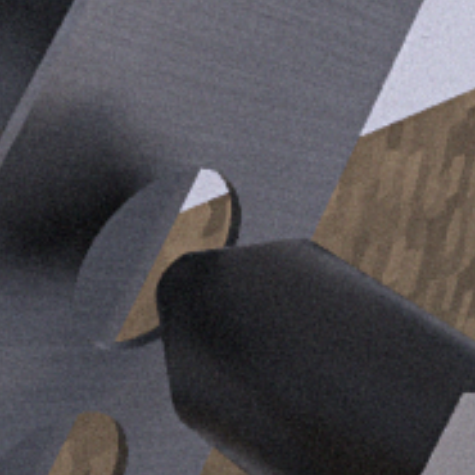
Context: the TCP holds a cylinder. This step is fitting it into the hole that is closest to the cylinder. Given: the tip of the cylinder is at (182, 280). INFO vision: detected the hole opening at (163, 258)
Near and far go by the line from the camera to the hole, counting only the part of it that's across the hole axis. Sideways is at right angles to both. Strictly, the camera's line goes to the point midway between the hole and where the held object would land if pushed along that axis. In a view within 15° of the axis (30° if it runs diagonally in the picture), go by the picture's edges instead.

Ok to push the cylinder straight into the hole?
No. Move the cylinder 0.8 mm toward the top of the picture. Then guide it straight in.
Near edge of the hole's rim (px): (108, 220)
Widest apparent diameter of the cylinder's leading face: 69 px
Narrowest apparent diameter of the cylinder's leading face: 39 px
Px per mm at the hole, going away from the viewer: 5.6
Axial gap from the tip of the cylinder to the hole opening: 4.7 mm
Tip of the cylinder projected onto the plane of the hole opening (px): (157, 263)
